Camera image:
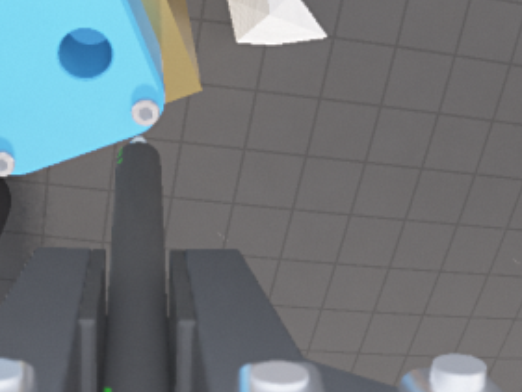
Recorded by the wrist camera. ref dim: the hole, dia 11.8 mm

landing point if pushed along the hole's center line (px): [138, 96]
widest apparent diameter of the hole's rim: 55 px
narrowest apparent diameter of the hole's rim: 50 px
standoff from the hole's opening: 19 mm
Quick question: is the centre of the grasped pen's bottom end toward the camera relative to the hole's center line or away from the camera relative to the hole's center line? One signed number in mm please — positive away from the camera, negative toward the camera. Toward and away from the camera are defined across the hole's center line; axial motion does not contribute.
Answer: 9
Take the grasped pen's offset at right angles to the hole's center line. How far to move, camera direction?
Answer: 9 mm toward the camera.
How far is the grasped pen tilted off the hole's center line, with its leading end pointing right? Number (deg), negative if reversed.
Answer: 1
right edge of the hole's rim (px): [112, 55]
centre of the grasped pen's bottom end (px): [138, 136]
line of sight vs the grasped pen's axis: 25 degrees
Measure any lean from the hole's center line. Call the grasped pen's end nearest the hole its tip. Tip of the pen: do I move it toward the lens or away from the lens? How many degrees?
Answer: Toward the lens, 2°
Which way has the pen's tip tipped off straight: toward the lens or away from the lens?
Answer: Away from the lens, by 2°.
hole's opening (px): [85, 54]
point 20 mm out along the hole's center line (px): [79, 92]
